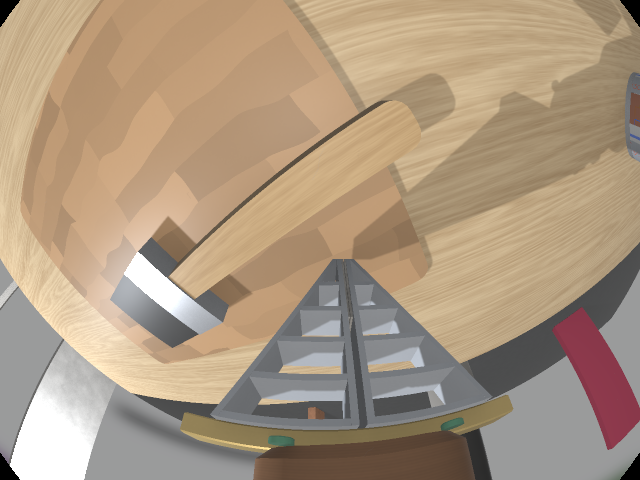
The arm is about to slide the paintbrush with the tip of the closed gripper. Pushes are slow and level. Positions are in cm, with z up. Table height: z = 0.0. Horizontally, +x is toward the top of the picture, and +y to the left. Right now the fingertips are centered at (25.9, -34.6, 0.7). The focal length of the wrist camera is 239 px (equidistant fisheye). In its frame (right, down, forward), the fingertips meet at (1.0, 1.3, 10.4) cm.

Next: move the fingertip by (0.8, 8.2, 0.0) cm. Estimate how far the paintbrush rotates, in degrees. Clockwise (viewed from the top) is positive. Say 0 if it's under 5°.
-25
